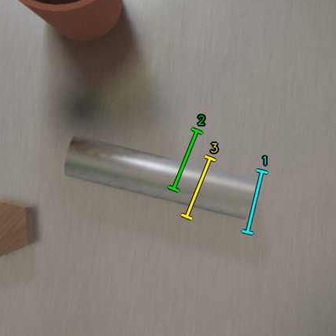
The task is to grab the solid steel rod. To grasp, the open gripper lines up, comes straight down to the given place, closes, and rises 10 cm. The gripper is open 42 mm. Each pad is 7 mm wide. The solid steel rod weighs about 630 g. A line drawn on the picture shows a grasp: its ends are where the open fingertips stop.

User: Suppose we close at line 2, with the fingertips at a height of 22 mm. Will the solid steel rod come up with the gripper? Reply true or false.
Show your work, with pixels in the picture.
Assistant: Open fingertips: [173, 188] and [197, 130]
Way in: a finger hits the solid steel rod at [168, 187].
Answer: false
